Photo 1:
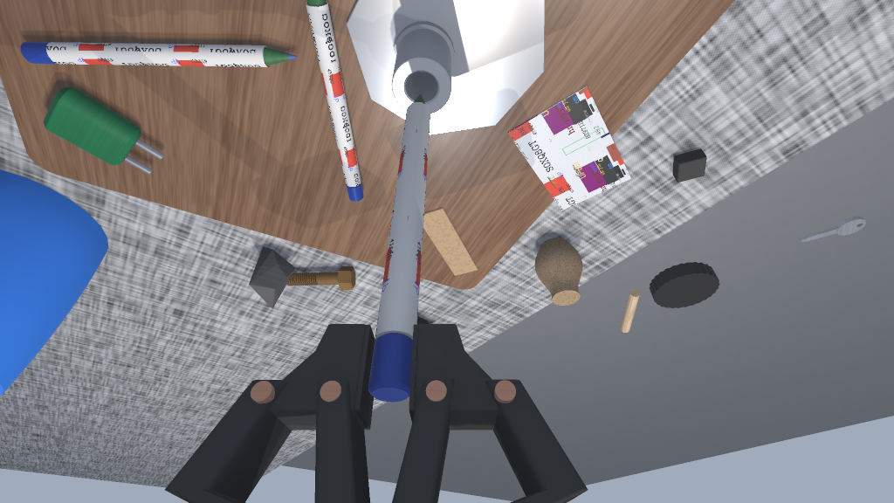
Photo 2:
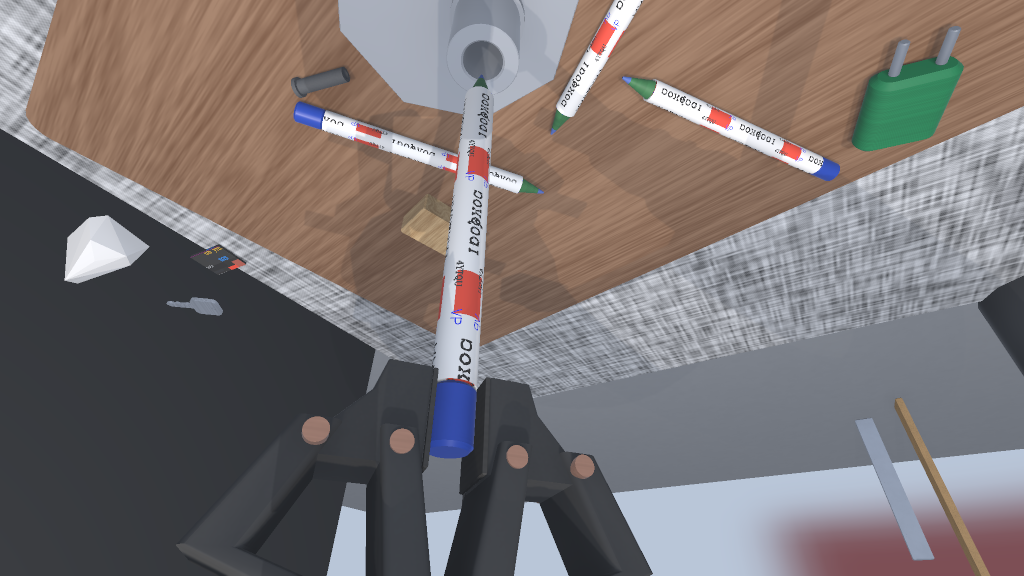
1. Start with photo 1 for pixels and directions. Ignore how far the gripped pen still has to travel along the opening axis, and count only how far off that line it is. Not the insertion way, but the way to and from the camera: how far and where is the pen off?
1 mm too close to the camera
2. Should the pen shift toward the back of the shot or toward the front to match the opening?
Toward the back
